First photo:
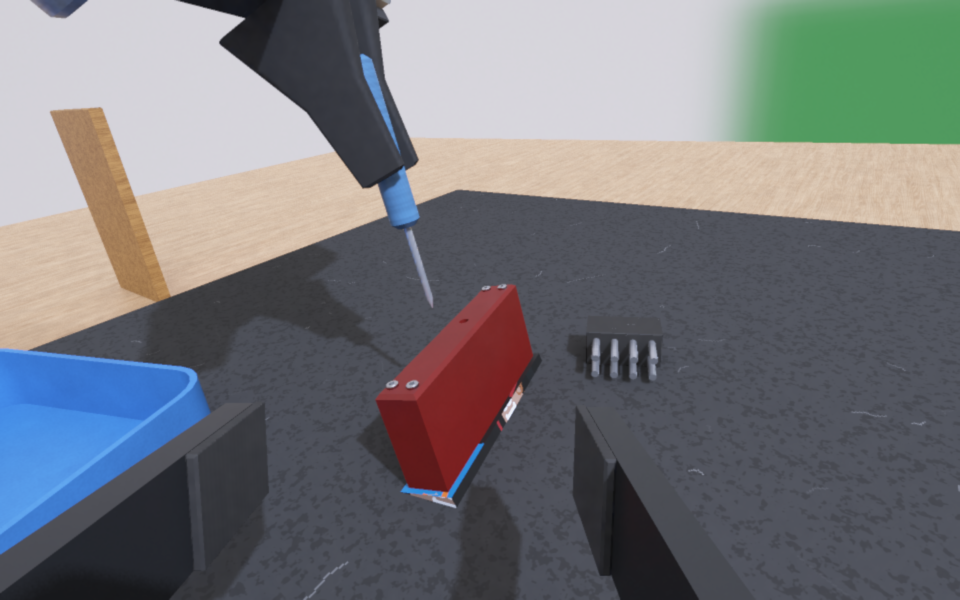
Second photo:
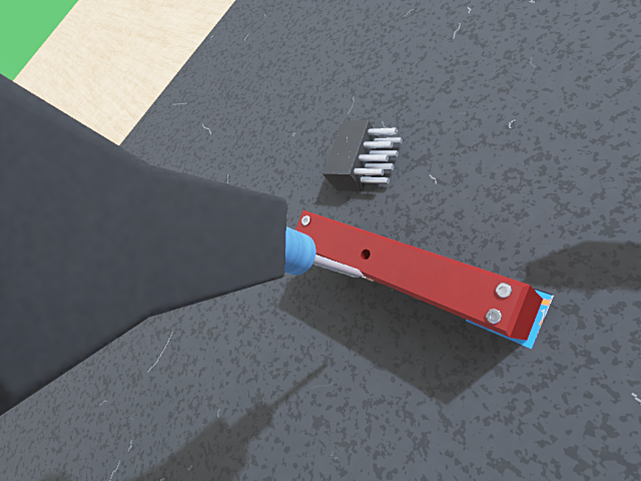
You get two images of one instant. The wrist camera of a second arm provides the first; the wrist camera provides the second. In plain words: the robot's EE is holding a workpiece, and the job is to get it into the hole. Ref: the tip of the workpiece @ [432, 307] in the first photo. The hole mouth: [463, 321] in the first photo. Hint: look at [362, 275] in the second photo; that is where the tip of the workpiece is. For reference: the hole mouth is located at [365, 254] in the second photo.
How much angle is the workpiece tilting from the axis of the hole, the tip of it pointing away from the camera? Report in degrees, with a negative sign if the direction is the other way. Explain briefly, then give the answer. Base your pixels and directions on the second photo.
If it were straight, the workpiece would be seen about 30° from end-on
It's seen about 30° from end-on
Its tail end leans 30 - 30 = 0°
Final answer: 0

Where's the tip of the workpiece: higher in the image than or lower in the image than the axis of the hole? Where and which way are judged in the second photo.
Lower

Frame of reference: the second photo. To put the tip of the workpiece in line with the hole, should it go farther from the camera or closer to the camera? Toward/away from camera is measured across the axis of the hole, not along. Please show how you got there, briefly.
The second photo: tip at [362, 275], hole at [365, 254]
The first photo: tip at [432, 307], hole at [463, 321]
Let g be the gap along the axis, d the offset away from the second photo's camera, and s the offset downward in the second photo
s ≈ 7.2 mm
In the second photo it looks -1.9 mm out along the axis: 0.51 g + 0.86 d - 0.04 s = -1.9
In the first photo it looks 8.3 mm out along the axis: 0.93 g + 0.31 d + 0.19 s = 8.3
Solving: g = 10.1 mm, d = -7.8 mm
Final answer: Farther
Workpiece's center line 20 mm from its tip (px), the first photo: [417, 259]
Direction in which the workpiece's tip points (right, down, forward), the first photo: [0.25, 0.91, 0.34]
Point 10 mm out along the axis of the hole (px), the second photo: [351, 248]
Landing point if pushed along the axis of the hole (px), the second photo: [376, 280]
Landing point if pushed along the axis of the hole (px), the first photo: [439, 331]

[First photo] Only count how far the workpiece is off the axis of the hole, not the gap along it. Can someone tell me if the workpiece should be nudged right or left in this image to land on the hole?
It should be nudged right.

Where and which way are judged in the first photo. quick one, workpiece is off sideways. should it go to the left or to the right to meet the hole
to the right
